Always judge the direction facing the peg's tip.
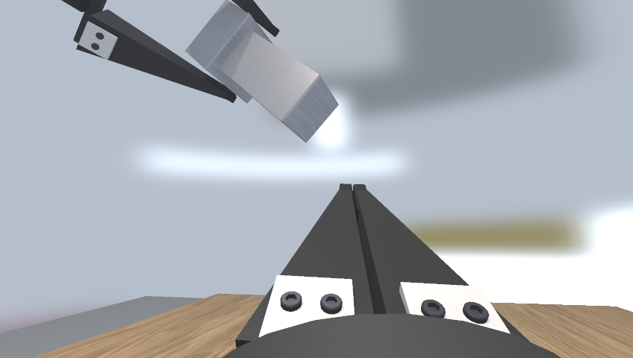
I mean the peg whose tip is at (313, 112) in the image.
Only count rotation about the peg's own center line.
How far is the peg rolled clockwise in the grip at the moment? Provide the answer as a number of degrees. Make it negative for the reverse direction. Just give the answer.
+13
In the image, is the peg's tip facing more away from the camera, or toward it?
Toward
